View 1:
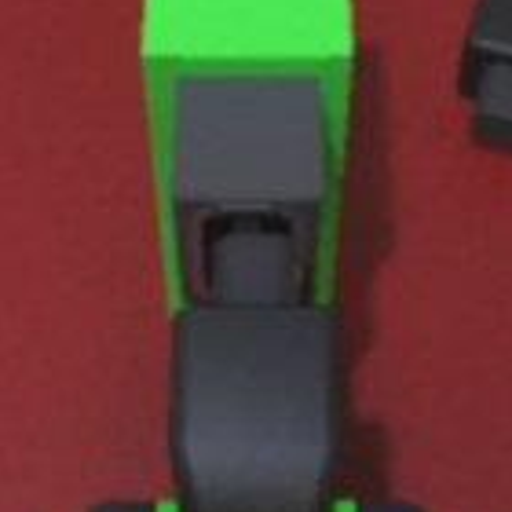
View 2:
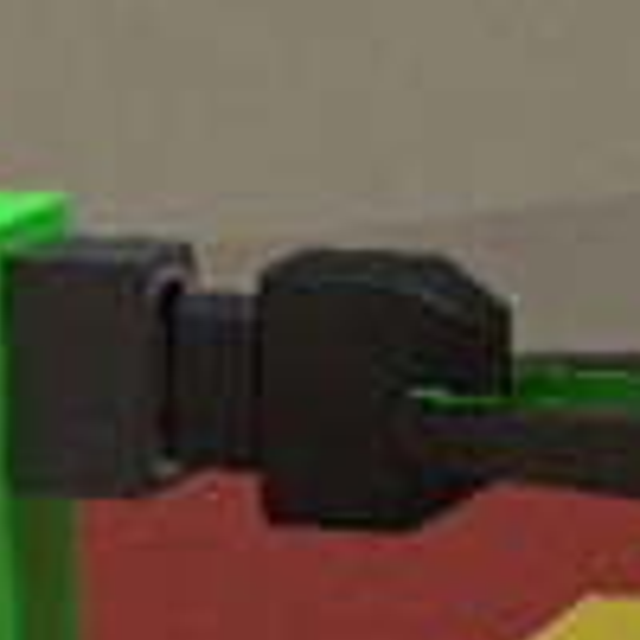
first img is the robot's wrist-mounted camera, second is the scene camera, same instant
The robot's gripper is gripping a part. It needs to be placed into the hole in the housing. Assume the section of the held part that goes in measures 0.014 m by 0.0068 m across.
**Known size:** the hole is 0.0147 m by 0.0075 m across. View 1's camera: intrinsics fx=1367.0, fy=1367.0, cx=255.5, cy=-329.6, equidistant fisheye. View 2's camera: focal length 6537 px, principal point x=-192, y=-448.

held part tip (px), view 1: x=256, y=273
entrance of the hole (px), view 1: x=247, y=256
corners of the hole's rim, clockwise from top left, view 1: x=199, y=212, x=293, y=212, x=290, y=295, x=205, y=295
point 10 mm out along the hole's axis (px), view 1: x=246, y=361
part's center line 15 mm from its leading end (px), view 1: x=256, y=436
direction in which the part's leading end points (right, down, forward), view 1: [0.00, -0.59, 0.81]
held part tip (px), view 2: x=189, y=379
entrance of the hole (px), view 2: x=171, y=370
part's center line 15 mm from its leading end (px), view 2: x=366, y=389
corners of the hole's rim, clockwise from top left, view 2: x=152, y=287, x=186, y=272, x=189, y=451, x=156, y=469
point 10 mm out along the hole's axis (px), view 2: x=288, y=376
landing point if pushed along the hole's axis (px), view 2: x=175, y=379
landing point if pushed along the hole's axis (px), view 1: x=256, y=260
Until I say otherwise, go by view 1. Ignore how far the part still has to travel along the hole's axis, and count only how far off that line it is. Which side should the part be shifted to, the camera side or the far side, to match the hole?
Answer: The camera side, 0.9 mm.
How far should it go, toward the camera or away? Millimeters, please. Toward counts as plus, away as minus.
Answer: +0.9 mm
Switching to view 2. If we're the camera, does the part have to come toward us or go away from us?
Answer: toward us
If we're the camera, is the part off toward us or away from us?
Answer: away from us
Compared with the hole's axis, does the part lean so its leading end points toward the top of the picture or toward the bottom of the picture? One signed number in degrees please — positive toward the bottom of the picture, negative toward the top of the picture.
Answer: 0.0
